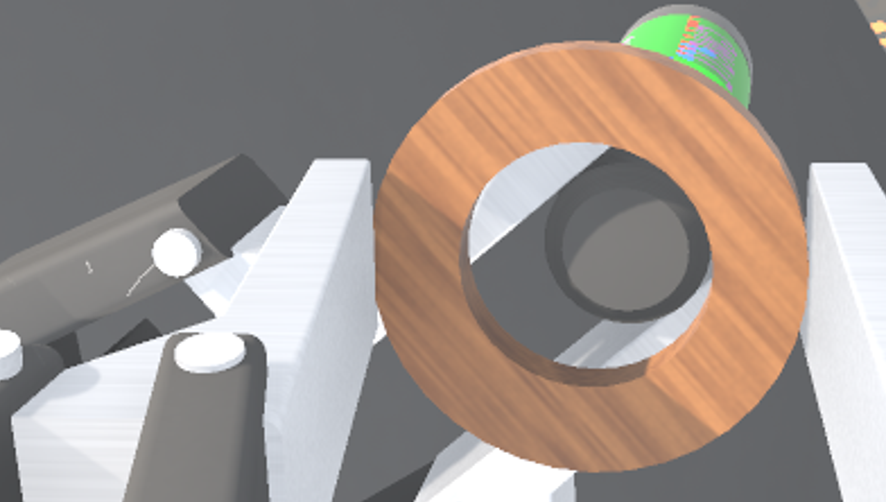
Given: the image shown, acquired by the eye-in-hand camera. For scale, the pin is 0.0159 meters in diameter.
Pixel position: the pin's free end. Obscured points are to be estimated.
[625, 250]
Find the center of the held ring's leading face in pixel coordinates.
[590, 251]
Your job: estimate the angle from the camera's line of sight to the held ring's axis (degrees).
19°
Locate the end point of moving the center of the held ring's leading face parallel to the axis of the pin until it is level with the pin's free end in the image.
[591, 248]
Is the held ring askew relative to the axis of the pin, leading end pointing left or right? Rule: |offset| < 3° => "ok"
ok
